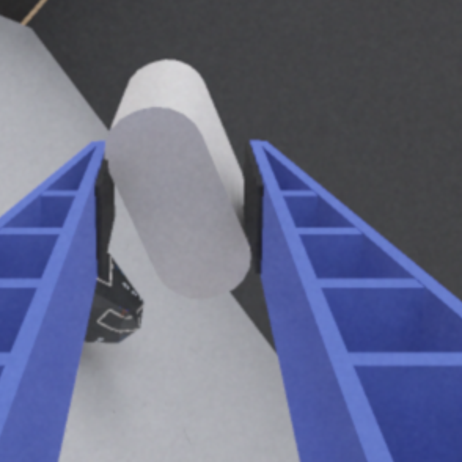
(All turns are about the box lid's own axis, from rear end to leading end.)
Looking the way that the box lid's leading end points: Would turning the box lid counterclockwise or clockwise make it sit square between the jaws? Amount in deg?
22° clockwise

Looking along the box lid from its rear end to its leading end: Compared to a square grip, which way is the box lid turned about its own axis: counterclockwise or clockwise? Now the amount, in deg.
22° counterclockwise

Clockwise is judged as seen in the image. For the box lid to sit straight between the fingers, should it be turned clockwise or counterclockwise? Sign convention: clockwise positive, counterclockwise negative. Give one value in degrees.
22

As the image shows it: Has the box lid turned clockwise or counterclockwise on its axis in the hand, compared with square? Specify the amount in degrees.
22° counterclockwise

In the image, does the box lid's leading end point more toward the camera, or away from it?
Away
